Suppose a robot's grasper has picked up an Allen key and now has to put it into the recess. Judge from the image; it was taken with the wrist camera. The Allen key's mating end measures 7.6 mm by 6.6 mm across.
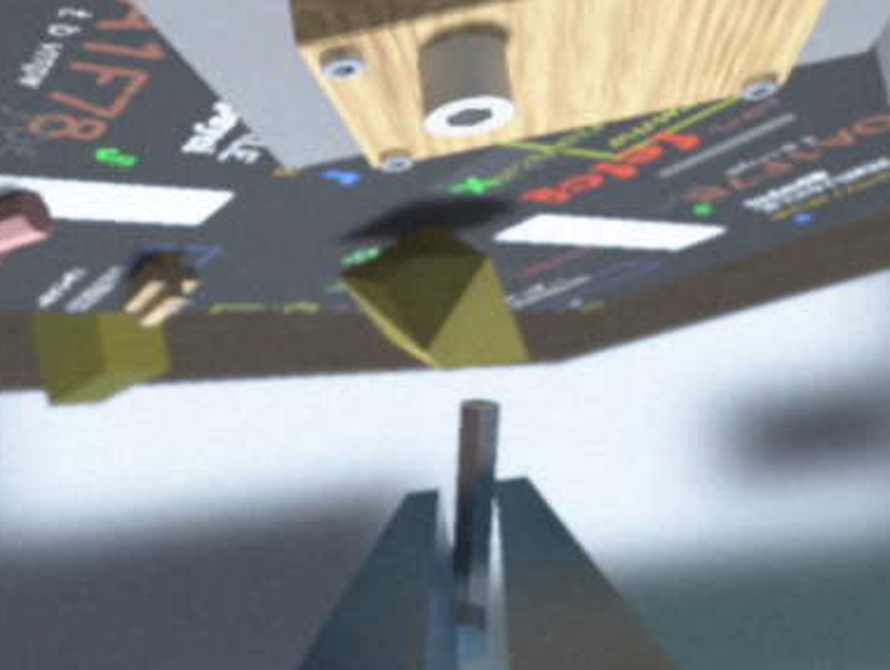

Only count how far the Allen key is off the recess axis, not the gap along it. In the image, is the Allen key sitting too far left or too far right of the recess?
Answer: Left

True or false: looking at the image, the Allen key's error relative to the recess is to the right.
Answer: False

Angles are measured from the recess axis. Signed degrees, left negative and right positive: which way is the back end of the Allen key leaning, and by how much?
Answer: -11.7°

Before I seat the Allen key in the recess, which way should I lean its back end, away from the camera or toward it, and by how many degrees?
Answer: Toward the camera, by 14.0 degrees.

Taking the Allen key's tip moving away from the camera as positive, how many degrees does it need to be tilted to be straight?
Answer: 14.0°

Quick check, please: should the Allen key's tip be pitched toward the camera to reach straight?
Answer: No

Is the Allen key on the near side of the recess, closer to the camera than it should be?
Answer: No

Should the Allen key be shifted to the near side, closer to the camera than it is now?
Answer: Yes

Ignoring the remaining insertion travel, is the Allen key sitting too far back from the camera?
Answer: Yes.
